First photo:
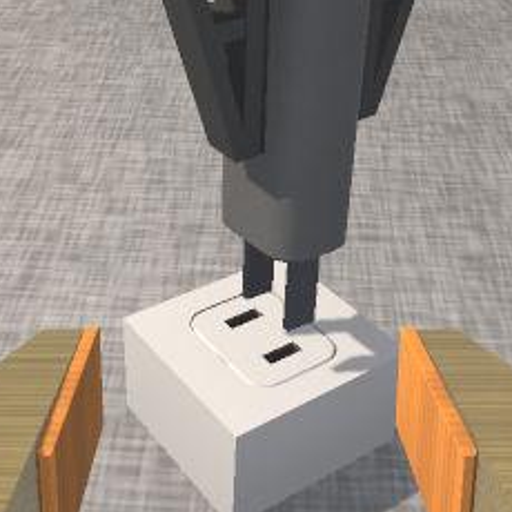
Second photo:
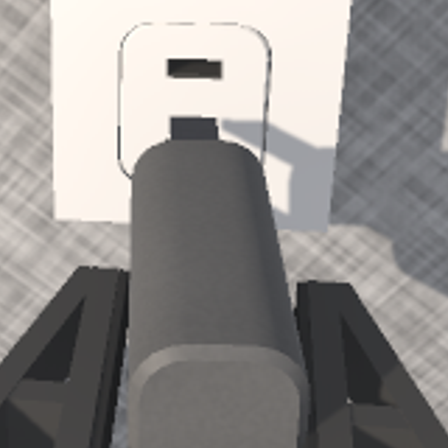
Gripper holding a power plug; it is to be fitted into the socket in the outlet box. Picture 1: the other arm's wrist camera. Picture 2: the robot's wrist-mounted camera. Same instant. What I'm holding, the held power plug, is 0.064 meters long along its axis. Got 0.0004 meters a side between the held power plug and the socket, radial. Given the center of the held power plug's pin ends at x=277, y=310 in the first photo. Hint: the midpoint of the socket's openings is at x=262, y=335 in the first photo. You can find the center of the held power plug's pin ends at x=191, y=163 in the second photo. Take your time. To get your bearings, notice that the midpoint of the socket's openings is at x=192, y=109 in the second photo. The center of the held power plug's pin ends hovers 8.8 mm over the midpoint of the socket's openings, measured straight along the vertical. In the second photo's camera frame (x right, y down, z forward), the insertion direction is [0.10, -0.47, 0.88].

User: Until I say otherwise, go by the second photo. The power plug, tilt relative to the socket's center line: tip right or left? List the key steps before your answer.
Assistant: Tip at x=191, y=163
50 mm back along its center line: x=208, y=365
If it were straight, that would be at x=181, y=392
The difference has a component of 25.9 px right
At about 9.71 px/mm, that's 25.9 / 9.71 = 2.7 mm
Its tail end leans asin(2.7 / 50) = 3° that way, so its tip points left
=> Left

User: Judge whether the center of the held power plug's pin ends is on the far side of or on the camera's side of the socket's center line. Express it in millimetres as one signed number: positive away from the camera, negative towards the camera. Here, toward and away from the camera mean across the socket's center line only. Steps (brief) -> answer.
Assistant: The second photo: tip at x=191, y=163, socket at x=192, y=109
The first photo: tip at x=277, y=310, socket at x=262, y=335
Let g be the gap along the axis, d the offset away from the second photo's camera, and s the offset to the right in the second photo
s ≈ 0.1 mm
In the second photo it looks 7.5 mm out along the axis: 0.44 g + 0.9 d = 7.5
In the first photo it looks 4.9 mm out along the axis: 0.77 g - 0.5 d + 0.4 s = 4.9
Solving: g = 8.9 mm, d = 4.0 mm
=> 4.0

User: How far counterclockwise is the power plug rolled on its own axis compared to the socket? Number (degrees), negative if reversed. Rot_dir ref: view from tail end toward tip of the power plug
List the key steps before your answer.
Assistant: Across its tip, its midline runs from x=168, y=162 to x=214, y=163
Matched to the socket, that would run from x=168, y=162 to x=214, y=163
So it's rolled about 0°
=> 0

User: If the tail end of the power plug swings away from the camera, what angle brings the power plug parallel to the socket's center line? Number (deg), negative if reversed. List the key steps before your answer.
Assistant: Tip at x=191, y=163
50 mm back along its center line: x=208, y=365
If it were straight, that would be at x=181, y=392
The difference has a component of 27.2 px towards the camera
At about 7.71 px/mm, that's 27.2 / 7.71 = 3.5 mm
Its tail end leans asin(3.5 / 50) = 4° that way, so its tip points away from the camera
=> 4

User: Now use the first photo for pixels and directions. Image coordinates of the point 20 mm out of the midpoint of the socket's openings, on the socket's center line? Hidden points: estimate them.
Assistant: x=267, y=251

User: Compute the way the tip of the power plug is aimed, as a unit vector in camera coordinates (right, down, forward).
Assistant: [-0.03, 0.87, 0.49]

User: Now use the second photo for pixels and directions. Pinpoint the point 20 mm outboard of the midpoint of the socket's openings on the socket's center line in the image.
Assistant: x=190, y=177

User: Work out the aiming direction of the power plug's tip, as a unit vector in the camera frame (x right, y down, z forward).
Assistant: [0.05, -0.41, 0.91]

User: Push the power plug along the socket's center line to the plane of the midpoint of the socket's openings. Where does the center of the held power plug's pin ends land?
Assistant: x=192, y=133

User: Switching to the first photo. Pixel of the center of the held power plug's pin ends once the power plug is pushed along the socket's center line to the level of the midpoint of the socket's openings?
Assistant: x=274, y=345

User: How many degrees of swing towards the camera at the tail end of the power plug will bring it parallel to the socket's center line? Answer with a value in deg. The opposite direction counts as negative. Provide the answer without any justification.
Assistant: 5

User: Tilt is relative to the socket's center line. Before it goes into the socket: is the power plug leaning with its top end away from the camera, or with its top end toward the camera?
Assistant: away
